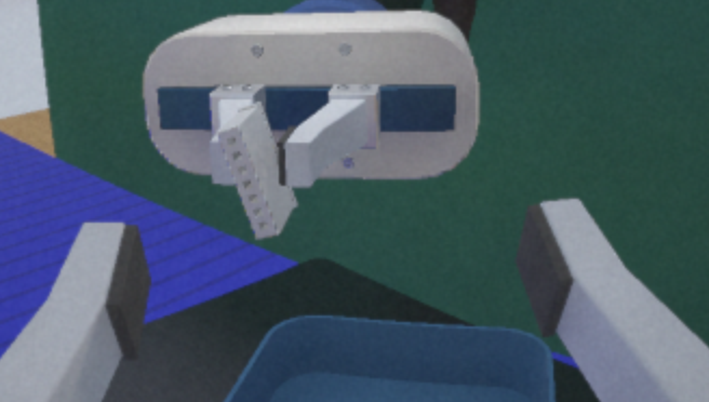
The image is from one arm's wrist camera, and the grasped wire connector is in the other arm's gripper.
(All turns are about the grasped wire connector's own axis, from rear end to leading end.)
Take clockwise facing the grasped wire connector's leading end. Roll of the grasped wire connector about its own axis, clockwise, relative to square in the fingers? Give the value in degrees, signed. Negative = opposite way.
-17
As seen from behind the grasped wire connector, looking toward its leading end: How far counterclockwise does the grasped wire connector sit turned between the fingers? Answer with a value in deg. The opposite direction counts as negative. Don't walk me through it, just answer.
-17
